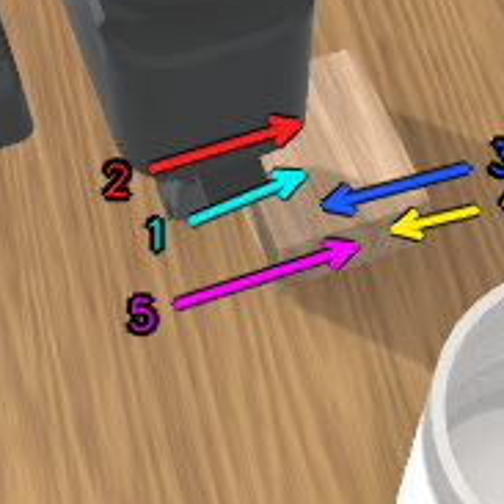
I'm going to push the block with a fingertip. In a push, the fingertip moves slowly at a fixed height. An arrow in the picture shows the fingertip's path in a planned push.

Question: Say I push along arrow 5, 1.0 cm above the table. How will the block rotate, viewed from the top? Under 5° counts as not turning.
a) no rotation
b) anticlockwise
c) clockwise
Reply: b
